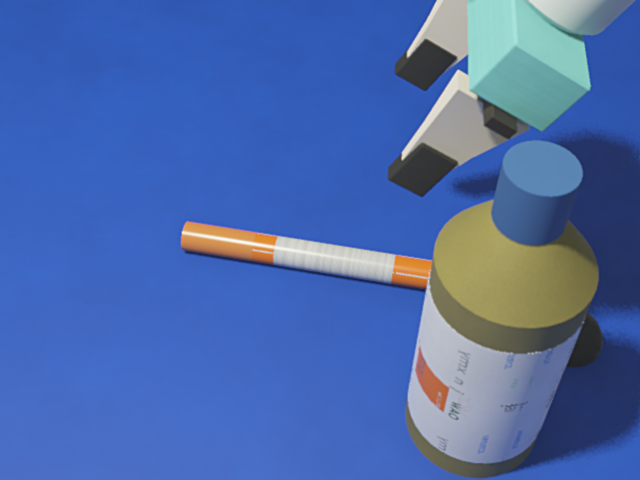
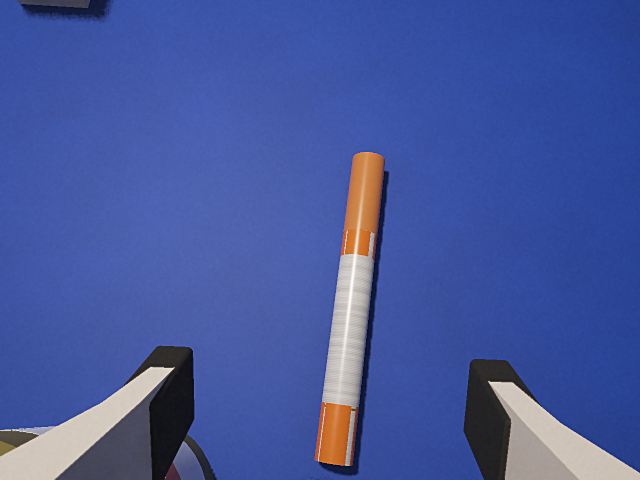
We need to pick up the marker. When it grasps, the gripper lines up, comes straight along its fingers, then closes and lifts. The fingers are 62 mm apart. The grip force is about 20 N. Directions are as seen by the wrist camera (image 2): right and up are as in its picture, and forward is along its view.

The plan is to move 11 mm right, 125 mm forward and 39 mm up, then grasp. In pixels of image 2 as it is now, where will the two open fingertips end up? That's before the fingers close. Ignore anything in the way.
(282, 227) and (413, 232)

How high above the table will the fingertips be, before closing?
9 mm

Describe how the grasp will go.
It's held firmly, and lifts cleanly.
